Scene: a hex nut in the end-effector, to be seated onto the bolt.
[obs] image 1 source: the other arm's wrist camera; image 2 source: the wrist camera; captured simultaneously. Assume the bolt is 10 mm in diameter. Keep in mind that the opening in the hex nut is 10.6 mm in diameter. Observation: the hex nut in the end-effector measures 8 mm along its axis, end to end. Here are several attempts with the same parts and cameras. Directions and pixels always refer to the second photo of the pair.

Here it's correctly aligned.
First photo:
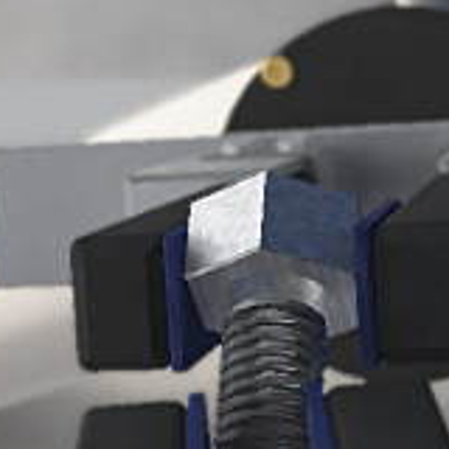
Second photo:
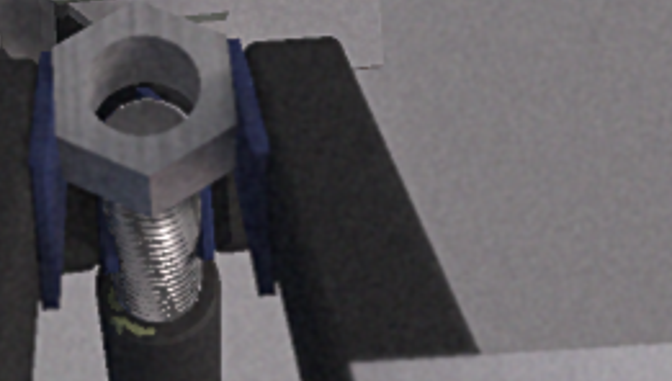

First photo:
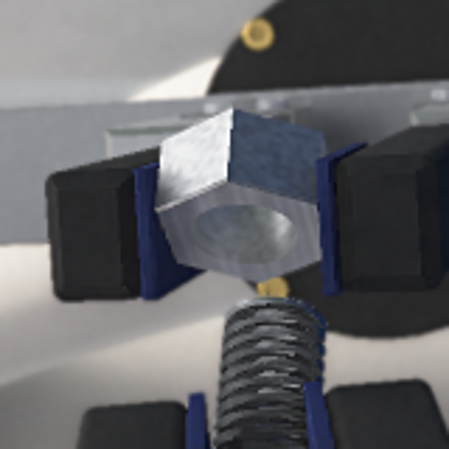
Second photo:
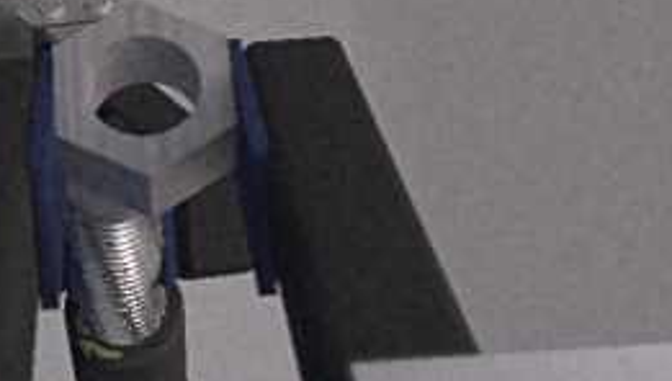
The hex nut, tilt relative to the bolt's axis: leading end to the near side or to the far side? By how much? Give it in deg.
0°
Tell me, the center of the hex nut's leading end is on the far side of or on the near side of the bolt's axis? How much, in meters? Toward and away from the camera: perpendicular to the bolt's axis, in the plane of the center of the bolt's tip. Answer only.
Near side, 0.0012 m
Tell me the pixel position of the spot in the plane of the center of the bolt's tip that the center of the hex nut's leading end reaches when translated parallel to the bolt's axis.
x=149, y=183
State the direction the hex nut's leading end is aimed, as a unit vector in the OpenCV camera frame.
[0.07, 0.61, 0.79]
